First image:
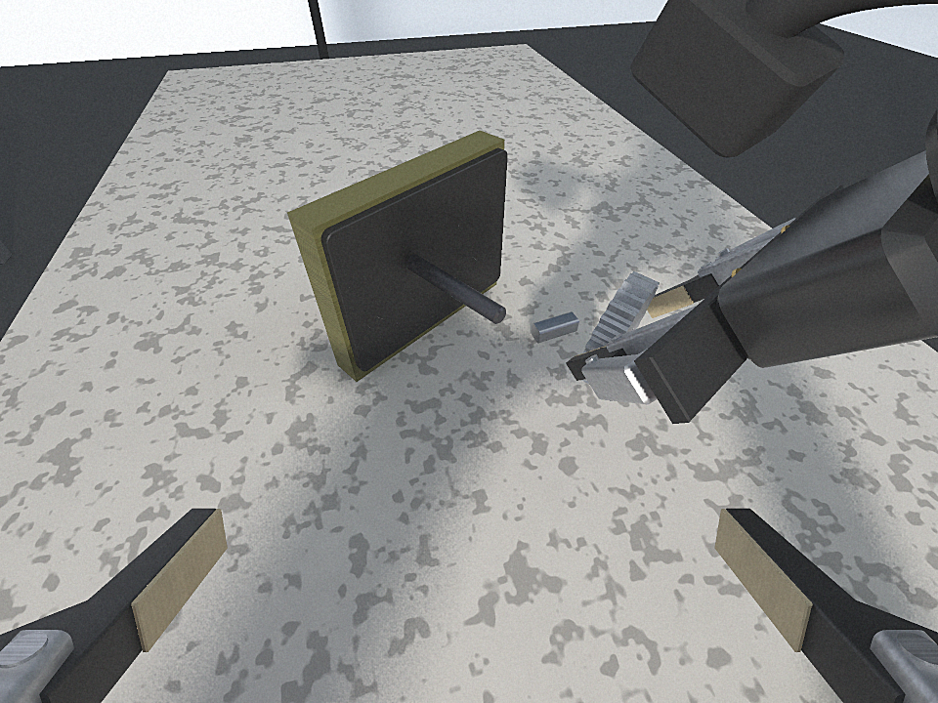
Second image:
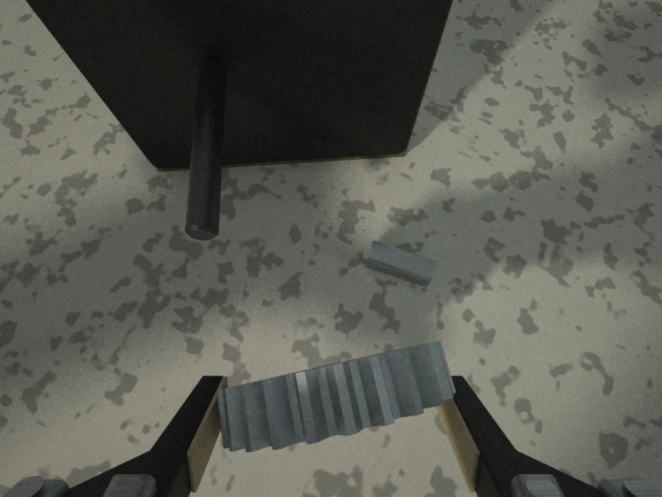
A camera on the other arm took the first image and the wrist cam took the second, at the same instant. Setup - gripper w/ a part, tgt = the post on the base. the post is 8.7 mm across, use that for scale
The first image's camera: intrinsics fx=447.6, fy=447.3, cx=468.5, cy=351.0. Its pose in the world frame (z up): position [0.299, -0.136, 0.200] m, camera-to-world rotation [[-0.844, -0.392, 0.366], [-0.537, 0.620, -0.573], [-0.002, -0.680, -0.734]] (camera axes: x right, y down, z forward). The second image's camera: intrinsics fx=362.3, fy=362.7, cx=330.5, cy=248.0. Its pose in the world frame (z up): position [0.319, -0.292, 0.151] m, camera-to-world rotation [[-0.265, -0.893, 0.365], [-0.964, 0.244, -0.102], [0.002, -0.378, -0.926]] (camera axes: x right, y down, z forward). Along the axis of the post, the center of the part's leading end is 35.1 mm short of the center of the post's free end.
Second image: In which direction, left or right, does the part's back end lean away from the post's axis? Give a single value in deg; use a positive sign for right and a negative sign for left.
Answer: +8.5
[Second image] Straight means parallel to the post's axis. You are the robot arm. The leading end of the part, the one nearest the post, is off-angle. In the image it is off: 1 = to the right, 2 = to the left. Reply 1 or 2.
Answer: 2
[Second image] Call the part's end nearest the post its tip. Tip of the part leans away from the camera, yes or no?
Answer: No
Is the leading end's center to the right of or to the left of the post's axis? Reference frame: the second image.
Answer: Right
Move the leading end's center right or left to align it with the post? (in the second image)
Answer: Left
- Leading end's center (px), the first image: (604, 325)
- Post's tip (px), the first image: (501, 316)
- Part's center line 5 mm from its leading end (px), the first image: (614, 330)
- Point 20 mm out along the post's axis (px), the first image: (536, 338)
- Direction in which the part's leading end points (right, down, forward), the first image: [-0.81, -0.48, 0.34]
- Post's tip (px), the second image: (201, 235)
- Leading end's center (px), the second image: (330, 364)
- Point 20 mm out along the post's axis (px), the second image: (197, 309)
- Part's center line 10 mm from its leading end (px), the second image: (339, 407)
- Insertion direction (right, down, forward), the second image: [-0.07, -0.92, 0.38]
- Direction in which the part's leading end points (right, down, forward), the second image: [-0.21, -0.93, 0.29]
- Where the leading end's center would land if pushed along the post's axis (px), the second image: (321, 234)
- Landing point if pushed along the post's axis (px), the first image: (543, 291)
